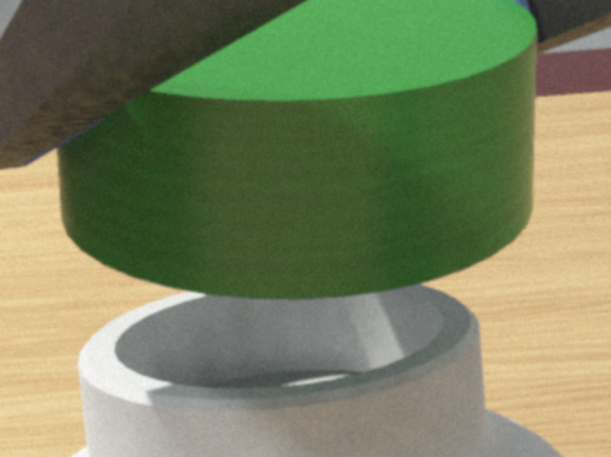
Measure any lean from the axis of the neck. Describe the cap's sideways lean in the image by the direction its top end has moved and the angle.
Right, 3°
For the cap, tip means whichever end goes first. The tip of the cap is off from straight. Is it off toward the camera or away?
away
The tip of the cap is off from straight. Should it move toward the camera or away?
toward
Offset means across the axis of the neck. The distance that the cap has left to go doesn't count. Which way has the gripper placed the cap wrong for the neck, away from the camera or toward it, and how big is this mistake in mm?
Toward the camera, 4.6 mm.
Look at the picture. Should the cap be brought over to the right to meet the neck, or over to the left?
left
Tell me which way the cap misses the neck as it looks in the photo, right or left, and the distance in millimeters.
Right, 3.6 millimeters
